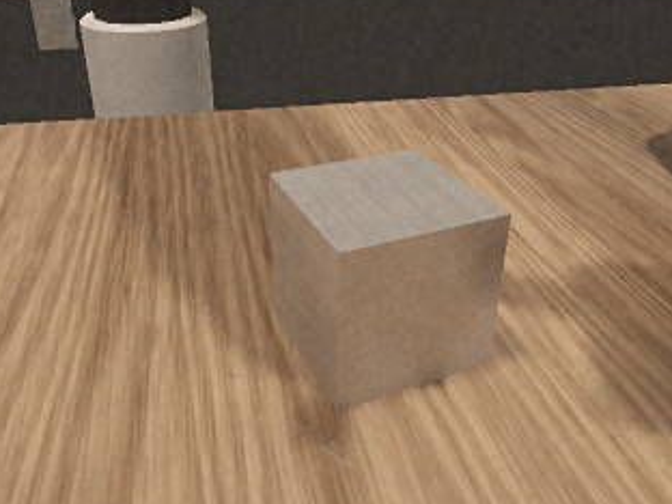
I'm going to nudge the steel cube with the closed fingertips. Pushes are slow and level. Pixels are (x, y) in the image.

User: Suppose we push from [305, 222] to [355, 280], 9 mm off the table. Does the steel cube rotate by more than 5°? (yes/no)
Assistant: no
